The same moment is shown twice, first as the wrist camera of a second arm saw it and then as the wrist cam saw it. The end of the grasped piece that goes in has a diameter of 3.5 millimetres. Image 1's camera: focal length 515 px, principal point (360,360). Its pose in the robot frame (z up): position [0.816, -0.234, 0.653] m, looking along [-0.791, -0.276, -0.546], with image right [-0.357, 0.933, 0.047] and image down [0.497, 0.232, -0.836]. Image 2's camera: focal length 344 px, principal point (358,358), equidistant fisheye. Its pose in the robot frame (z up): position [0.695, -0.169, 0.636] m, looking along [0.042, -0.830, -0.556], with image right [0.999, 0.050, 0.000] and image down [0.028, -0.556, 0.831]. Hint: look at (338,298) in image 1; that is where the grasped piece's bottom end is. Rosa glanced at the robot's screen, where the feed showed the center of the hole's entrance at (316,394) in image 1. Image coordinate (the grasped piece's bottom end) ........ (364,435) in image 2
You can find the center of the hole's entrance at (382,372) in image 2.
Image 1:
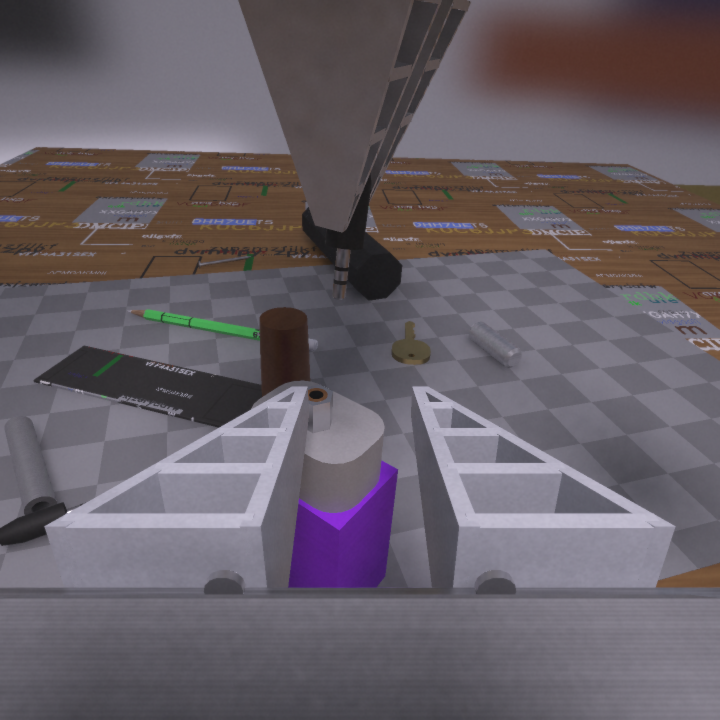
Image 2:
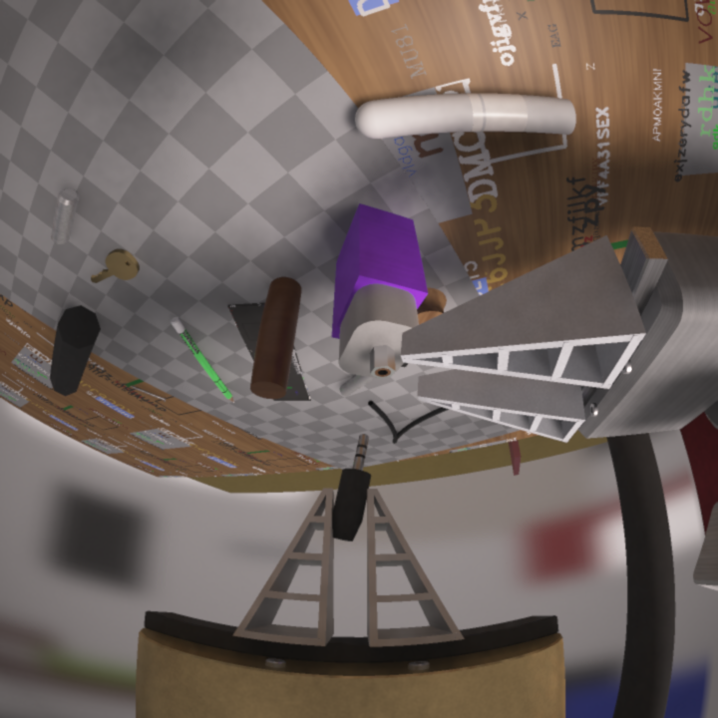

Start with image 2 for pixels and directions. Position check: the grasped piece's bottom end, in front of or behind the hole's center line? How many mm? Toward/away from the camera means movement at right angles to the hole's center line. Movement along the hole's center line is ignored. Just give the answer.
In front, 4 mm

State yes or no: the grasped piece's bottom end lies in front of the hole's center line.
Yes

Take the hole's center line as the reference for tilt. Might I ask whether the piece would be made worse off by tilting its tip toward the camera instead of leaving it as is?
No

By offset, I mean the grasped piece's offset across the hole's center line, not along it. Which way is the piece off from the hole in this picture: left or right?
left

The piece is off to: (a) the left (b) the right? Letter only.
a

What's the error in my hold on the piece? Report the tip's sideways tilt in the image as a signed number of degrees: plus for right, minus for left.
11°
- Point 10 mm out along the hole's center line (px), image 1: (316,365)
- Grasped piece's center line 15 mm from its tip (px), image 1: (344,241)
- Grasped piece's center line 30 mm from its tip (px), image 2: (346,519)
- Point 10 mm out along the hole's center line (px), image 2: (383,395)
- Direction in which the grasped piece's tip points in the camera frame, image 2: [0.19, -0.81, 0.56]
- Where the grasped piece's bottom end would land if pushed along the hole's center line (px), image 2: (364,368)
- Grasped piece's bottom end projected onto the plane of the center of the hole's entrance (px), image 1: (336,383)

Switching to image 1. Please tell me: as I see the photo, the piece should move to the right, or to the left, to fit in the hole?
To the left

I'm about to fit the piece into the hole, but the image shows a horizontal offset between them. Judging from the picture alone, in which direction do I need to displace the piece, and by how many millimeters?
Left, 6 mm.
